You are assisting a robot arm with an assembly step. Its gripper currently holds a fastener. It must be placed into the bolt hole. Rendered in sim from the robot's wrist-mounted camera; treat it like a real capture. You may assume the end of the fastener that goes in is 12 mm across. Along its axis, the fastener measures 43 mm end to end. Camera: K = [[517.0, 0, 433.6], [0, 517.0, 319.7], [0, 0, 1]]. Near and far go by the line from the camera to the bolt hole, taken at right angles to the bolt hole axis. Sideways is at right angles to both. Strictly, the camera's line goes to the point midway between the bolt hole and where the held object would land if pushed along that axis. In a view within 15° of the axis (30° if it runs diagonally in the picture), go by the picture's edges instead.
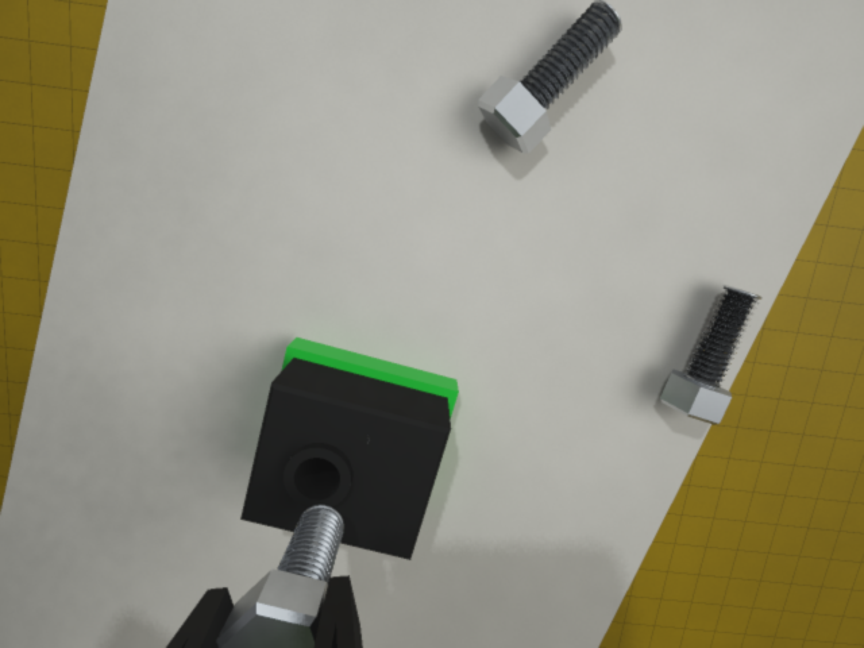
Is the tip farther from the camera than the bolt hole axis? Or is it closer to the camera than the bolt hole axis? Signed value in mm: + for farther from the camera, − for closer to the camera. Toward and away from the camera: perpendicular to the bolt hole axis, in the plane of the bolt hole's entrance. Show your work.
Tip at [321, 524], bolt hole at [317, 479]
Gap along the axis ≈ 10.1 mm
Pushed straight in, it lands at [328, 503]
Its miss has a component of 19.2 px farther from the camera
Scale that way ≈ 3.26 px/mm
Offset = 19.2 / 3.26 = 5.9 mm
So: 5.9
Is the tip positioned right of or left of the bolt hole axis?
right
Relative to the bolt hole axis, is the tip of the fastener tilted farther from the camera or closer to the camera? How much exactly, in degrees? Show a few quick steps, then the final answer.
If it were straight, the fastener would be seen about 35° from end-on
It's seen about 33° from end-on
Its rear end leans 35 - 33 = 2° closer to the camera, so its tip points farther from the camera
So: farther, 2 degrees
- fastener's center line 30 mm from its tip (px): [291, 607]
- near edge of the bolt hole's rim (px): [324, 459]
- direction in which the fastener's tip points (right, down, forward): [-0.01, -0.17, 0.99]
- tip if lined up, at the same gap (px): [309, 499]
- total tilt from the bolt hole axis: 3 degrees
